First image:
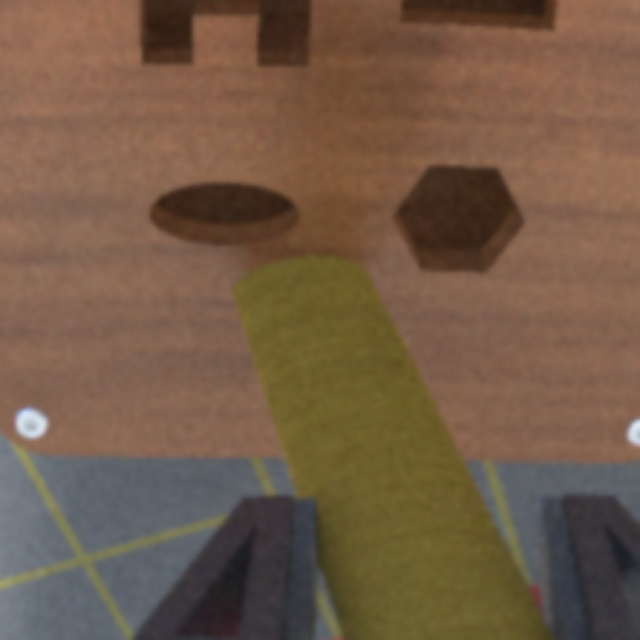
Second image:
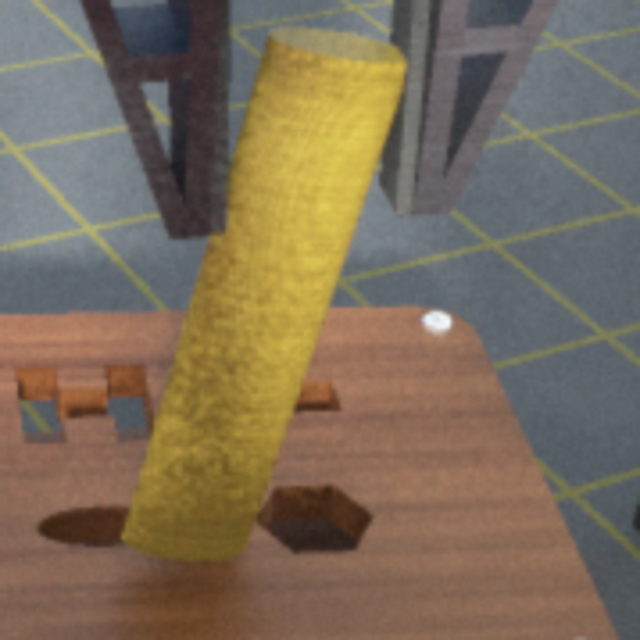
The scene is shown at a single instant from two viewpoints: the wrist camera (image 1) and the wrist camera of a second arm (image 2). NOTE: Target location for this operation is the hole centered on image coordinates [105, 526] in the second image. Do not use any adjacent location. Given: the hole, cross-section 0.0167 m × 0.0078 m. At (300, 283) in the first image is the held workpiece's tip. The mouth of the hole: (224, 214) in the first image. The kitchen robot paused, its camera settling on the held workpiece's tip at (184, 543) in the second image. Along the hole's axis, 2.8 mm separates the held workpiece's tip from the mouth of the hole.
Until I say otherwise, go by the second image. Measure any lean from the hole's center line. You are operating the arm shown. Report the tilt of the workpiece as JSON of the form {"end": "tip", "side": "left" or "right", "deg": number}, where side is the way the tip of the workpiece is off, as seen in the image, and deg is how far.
{"end": "tip", "side": "left", "deg": 11}
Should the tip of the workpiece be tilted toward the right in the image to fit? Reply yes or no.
yes
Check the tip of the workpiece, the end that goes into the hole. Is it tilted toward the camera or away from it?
Toward the camera
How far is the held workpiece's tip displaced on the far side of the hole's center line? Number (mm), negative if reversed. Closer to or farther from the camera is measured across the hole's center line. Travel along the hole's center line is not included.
-6
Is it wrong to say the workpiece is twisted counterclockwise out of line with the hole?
No
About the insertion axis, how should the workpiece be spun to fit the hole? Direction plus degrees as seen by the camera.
CW 4°
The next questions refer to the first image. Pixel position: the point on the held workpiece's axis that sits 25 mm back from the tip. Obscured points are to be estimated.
(350, 404)
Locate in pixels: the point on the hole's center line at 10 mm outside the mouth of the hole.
(219, 254)
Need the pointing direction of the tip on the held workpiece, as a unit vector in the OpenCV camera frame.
[-0.25, -0.61, 0.76]
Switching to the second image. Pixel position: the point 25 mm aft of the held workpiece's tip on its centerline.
(238, 371)
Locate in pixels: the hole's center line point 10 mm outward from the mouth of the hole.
(108, 460)
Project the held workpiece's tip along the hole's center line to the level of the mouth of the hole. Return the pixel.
(183, 560)
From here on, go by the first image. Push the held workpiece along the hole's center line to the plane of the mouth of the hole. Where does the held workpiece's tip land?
(300, 272)
